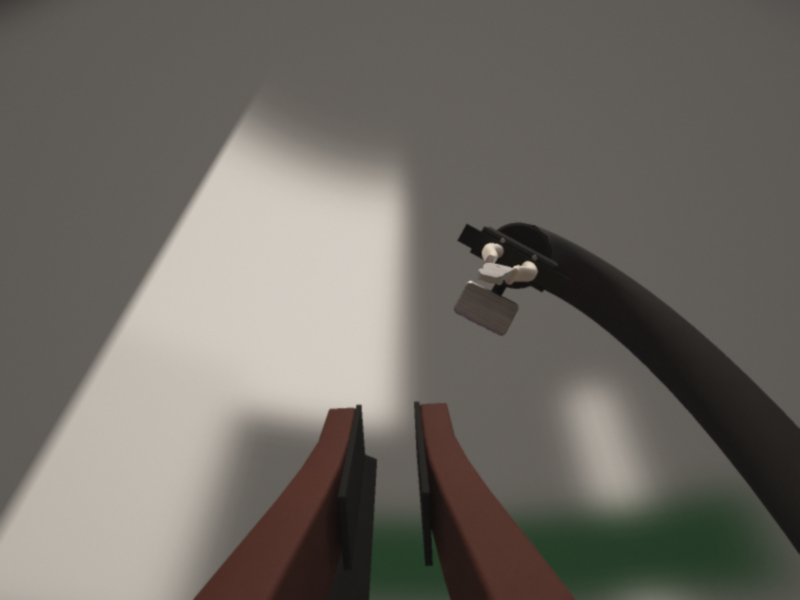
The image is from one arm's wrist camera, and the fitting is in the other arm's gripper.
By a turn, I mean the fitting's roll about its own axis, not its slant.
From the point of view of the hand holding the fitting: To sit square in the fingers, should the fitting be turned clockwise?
no
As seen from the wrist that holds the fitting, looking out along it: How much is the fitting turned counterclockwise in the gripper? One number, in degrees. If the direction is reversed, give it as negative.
-16
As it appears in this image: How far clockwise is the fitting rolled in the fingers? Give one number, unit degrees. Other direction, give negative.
-16
